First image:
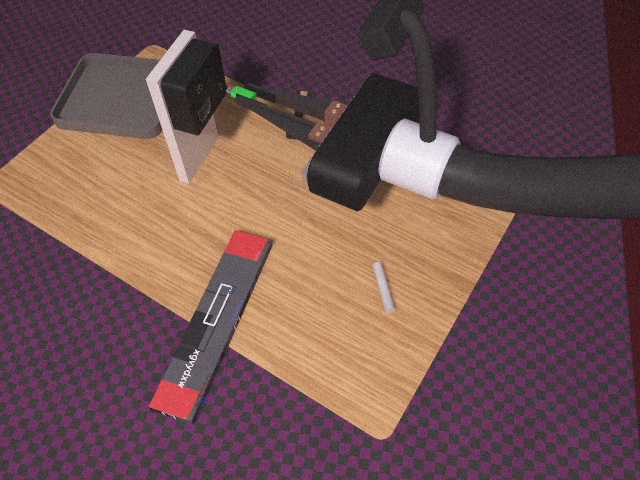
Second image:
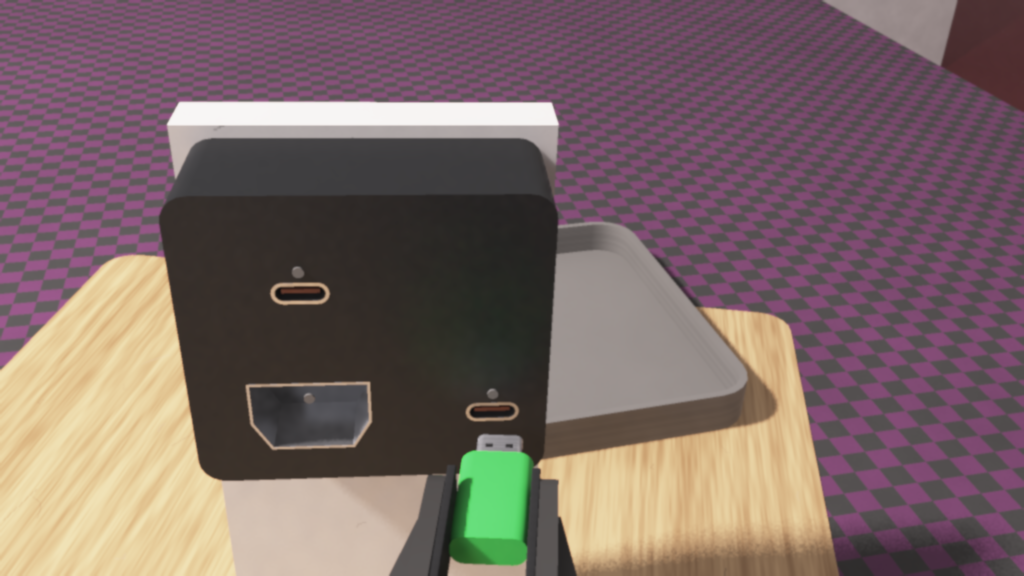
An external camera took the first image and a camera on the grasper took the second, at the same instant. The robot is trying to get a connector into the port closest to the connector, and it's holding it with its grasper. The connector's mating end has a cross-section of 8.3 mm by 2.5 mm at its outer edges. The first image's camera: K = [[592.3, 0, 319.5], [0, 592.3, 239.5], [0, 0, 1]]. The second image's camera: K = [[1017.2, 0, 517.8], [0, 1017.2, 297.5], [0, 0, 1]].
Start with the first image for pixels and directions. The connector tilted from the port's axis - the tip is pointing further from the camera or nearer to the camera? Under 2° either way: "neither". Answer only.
Further

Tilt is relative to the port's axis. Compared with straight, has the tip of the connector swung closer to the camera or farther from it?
farther

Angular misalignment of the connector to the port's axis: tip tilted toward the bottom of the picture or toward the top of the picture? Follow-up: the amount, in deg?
5° up

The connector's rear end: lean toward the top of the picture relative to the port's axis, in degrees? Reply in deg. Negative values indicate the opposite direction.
-5

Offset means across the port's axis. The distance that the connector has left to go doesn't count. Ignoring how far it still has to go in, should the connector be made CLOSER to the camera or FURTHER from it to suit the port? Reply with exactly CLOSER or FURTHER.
CLOSER

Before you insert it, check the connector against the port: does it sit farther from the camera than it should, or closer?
Farther

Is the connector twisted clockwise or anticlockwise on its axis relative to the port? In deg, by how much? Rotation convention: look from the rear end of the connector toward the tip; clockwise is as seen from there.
2° anticlockwise

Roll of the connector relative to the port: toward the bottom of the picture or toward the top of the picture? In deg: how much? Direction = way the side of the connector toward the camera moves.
2° down

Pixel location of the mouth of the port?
(220, 87)

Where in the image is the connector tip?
(228, 88)

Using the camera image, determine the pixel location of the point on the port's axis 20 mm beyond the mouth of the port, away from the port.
(239, 91)

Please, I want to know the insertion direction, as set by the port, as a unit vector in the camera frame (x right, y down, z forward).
[-0.94, -0.29, 0.20]

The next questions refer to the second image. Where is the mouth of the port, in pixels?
(492, 411)

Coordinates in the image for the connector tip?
(500, 439)

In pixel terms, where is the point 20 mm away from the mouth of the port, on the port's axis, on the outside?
(499, 482)

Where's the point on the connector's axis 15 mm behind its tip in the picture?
(494, 493)

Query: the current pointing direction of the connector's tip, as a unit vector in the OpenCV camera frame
[0.05, -0.50, 0.86]

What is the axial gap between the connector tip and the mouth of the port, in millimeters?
7.2

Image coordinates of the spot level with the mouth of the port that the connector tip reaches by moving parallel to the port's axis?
(497, 415)

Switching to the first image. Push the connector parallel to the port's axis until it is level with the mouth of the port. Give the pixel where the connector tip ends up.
(221, 87)

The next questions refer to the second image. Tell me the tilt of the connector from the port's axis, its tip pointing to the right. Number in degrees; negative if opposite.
8

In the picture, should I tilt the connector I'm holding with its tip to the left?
Yes
